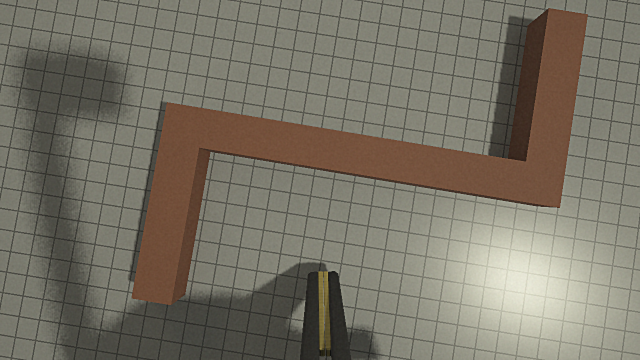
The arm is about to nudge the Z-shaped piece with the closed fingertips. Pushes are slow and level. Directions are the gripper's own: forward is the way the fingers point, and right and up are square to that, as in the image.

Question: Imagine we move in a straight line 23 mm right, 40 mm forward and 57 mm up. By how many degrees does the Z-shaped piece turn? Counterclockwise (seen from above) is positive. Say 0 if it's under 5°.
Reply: 0
